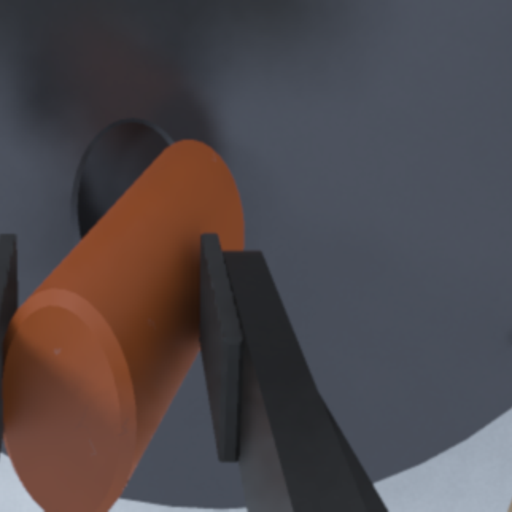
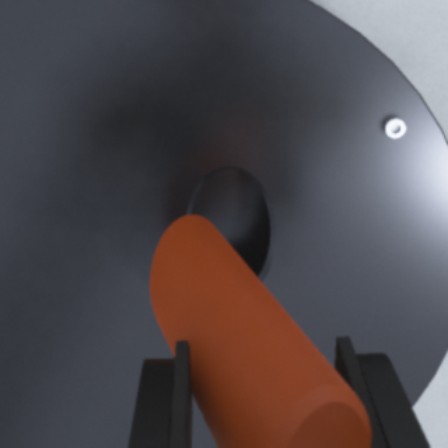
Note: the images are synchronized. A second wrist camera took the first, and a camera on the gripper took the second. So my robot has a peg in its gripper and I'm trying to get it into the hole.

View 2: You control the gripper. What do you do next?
Tilt the peg's rear end 21° to the left, pivoting on its tip. Move the peg 8 mm to the right and 3 mm toward the viewer. Then guide it straight in.
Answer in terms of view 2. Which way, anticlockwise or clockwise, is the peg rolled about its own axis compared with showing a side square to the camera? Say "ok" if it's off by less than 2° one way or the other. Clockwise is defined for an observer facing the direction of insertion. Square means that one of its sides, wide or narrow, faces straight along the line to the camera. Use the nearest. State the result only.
Clockwise
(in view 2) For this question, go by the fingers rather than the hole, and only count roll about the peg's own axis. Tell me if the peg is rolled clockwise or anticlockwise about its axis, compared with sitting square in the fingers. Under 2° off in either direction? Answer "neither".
neither
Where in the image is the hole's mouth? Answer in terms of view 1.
(131, 212)
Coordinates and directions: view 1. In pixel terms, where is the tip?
(193, 228)
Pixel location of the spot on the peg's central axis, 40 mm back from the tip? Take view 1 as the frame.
(87, 378)
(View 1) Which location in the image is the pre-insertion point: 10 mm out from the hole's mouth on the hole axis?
(133, 242)
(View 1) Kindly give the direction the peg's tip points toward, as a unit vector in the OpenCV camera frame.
[0.35, -0.26, 0.90]
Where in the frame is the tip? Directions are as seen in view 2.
(188, 278)
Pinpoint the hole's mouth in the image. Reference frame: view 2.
(230, 236)
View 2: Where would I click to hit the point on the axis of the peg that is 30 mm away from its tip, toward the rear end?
(257, 388)
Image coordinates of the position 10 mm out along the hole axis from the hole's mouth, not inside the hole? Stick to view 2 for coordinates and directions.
(232, 262)
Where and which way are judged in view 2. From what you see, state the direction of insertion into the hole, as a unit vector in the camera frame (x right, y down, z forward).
[-0.01, -0.29, 0.96]
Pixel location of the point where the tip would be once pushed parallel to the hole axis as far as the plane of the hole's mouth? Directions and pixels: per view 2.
(189, 248)
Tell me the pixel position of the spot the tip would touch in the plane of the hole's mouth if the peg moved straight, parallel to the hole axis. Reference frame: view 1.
(187, 196)
